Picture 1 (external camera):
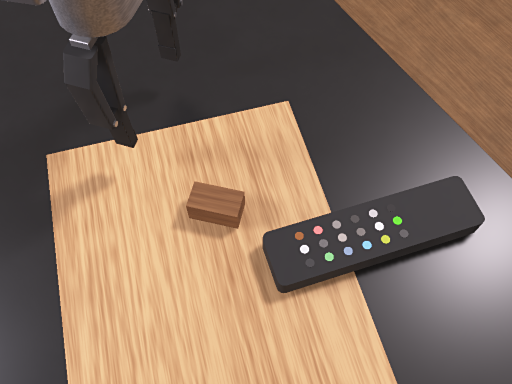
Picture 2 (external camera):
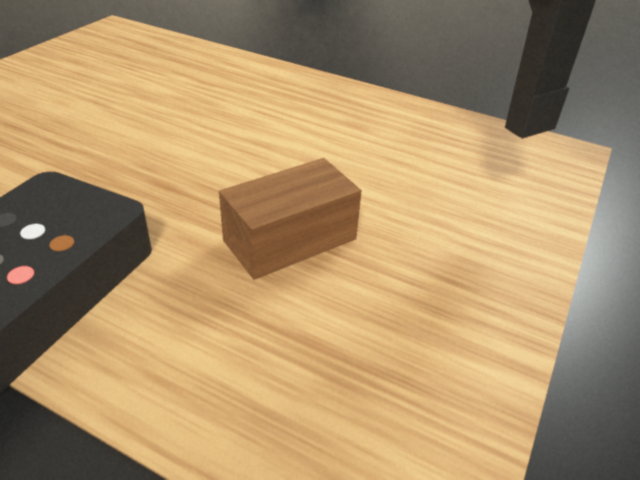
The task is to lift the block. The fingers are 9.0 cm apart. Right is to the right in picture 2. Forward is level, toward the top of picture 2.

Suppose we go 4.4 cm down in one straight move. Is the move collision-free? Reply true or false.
false
